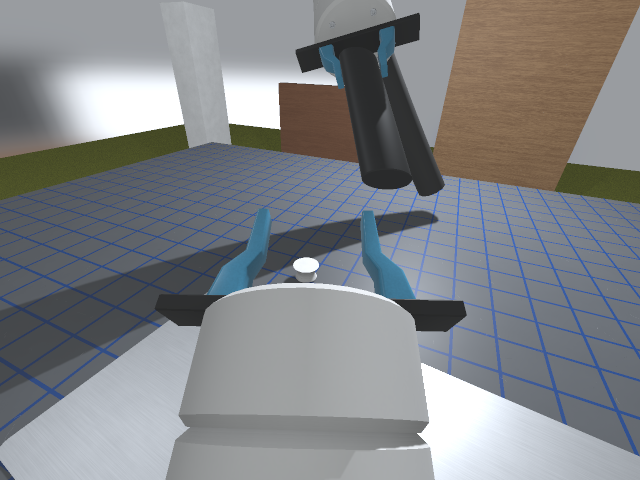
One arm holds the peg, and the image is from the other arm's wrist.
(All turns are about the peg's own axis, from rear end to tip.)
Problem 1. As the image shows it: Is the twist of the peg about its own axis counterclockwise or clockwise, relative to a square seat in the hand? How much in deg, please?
clockwise, 29°

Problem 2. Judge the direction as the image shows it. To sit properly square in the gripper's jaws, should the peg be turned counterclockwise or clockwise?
counterclockwise
